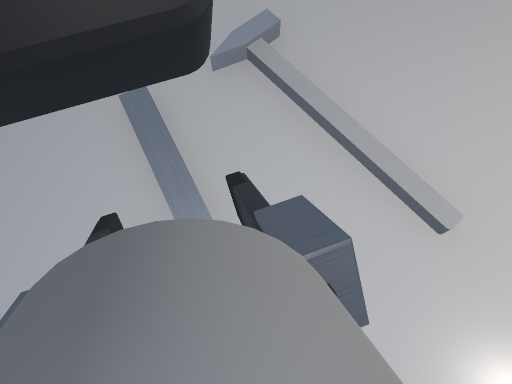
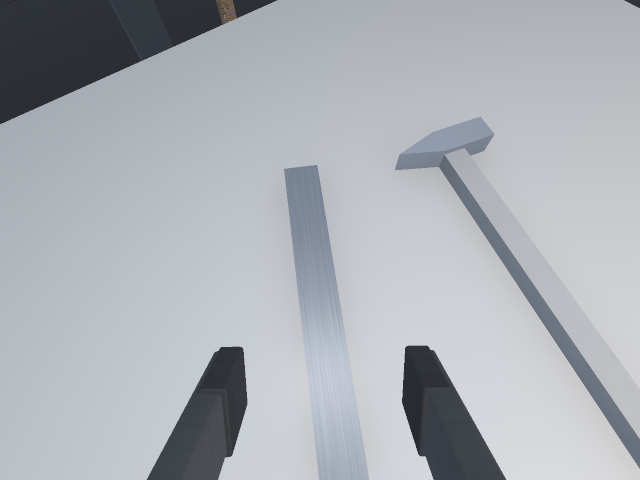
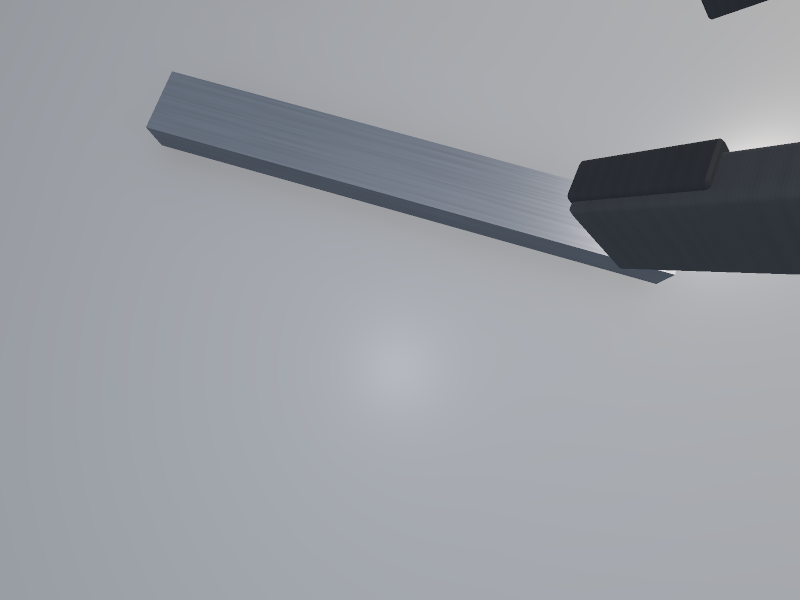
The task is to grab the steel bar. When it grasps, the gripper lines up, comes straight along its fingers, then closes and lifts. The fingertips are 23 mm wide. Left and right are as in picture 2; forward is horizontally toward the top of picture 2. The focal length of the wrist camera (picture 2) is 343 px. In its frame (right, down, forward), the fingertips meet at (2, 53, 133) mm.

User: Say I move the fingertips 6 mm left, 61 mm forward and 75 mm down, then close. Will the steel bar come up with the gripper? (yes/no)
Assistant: yes

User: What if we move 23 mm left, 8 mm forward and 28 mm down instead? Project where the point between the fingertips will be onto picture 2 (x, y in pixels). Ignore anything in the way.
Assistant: (276, 361)

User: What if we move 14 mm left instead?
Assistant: (288, 375)

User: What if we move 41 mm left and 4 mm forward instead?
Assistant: (220, 365)
